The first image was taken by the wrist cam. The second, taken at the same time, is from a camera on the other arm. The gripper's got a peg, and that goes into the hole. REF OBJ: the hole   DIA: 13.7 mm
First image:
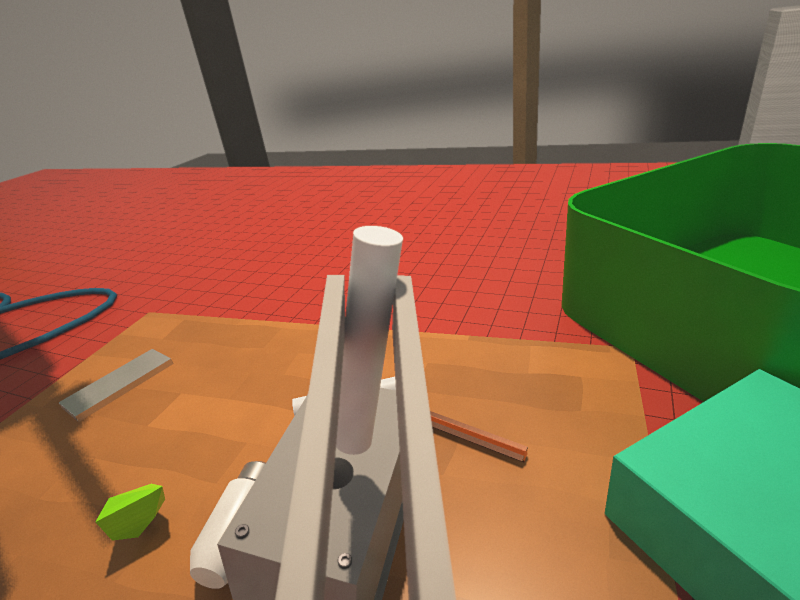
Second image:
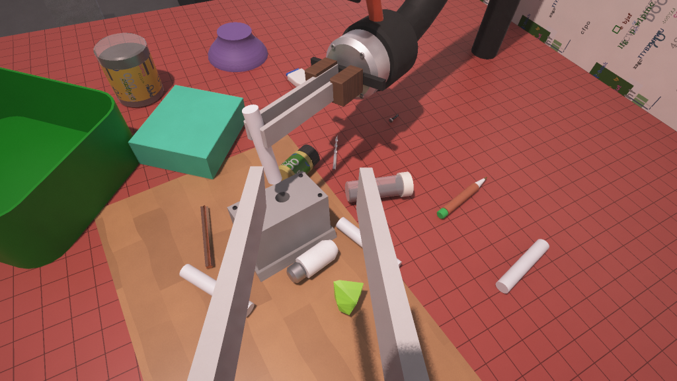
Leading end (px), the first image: (352, 439)
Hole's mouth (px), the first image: (334, 472)
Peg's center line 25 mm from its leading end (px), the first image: (359, 381)
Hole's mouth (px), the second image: (282, 197)
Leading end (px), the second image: (275, 179)
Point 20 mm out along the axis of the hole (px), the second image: (279, 181)
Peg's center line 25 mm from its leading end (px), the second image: (267, 158)
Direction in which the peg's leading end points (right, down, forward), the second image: [0.15, 0.72, 0.67]
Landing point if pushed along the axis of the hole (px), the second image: (278, 193)
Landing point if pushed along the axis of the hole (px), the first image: (353, 474)
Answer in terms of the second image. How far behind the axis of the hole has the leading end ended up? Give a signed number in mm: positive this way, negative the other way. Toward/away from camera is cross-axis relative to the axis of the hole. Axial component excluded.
6
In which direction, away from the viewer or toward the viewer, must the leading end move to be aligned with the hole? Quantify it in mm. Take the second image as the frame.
6 mm toward
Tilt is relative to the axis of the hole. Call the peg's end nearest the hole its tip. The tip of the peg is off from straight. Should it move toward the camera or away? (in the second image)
away
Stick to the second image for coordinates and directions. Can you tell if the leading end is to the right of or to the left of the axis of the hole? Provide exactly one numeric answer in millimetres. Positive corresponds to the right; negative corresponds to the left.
-3
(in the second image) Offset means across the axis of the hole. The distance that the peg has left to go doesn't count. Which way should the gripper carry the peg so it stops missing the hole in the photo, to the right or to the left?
It should carry it to the right.
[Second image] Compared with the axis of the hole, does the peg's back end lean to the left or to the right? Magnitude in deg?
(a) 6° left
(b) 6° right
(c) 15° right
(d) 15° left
a
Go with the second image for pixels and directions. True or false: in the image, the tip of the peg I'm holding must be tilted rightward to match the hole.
False
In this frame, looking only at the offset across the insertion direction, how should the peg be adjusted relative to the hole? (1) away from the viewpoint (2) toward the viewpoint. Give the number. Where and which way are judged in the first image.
1
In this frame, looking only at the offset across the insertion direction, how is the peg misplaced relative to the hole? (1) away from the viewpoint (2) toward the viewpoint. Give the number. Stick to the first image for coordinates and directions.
2
